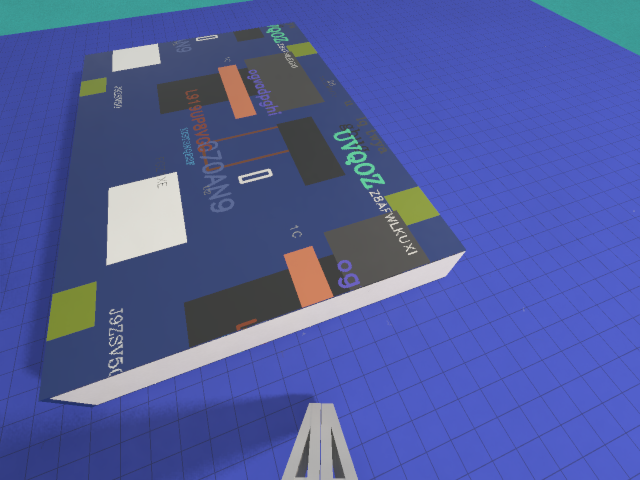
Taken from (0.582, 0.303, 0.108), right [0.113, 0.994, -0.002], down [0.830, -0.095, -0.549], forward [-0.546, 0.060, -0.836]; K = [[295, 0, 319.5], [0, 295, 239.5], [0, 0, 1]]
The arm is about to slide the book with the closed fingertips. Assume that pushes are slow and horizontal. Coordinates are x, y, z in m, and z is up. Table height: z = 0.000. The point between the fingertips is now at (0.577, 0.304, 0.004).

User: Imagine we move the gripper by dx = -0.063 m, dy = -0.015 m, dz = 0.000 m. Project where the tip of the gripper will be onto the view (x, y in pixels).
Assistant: (268, 243)

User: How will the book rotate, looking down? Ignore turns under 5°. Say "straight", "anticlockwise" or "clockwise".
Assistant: straight
